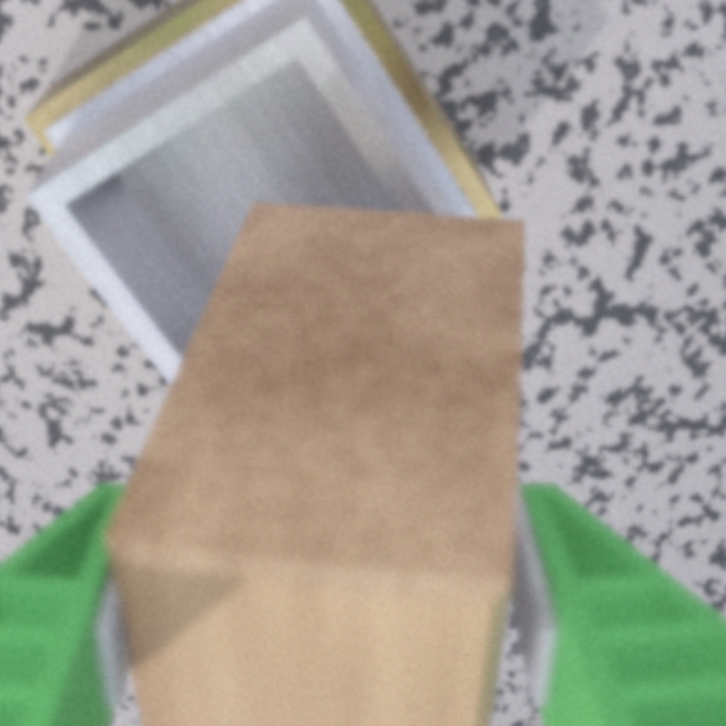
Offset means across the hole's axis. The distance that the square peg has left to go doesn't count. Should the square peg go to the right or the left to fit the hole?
It should go to the left.
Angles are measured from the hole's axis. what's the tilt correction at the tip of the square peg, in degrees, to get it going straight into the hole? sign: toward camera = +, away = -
-8°
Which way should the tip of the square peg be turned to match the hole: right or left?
Left
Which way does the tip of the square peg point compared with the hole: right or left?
Right
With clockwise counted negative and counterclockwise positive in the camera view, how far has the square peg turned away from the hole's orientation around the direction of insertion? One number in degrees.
-33°
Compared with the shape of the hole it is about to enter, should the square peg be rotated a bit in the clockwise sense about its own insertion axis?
No
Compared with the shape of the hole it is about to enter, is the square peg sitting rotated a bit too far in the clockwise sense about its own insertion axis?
Yes
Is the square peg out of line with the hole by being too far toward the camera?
No
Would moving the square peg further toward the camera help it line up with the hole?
Yes
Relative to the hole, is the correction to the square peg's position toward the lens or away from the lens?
Toward the lens
